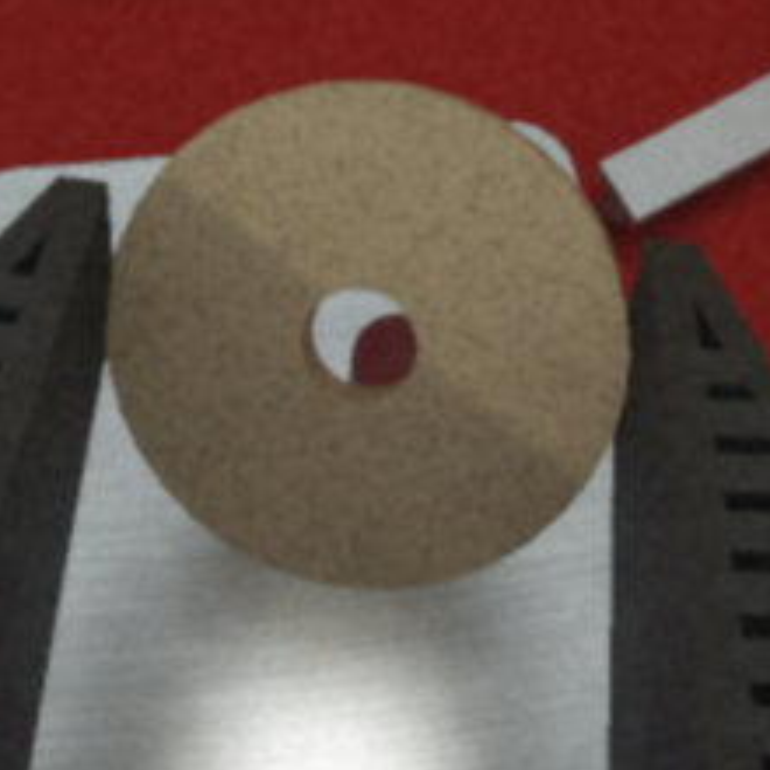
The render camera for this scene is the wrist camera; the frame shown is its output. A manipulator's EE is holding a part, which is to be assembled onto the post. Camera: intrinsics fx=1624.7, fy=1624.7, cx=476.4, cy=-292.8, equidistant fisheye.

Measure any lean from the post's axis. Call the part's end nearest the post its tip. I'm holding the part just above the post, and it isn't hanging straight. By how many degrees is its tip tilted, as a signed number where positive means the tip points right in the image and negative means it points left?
7°
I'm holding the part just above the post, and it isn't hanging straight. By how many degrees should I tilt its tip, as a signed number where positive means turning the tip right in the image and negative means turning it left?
-7°
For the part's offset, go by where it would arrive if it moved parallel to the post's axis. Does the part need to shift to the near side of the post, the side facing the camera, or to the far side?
far
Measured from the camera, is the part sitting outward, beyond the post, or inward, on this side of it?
Inward
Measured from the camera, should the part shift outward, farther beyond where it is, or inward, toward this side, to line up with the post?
Outward
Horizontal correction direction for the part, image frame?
right
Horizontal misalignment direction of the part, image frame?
left
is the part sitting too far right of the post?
no
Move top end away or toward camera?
away
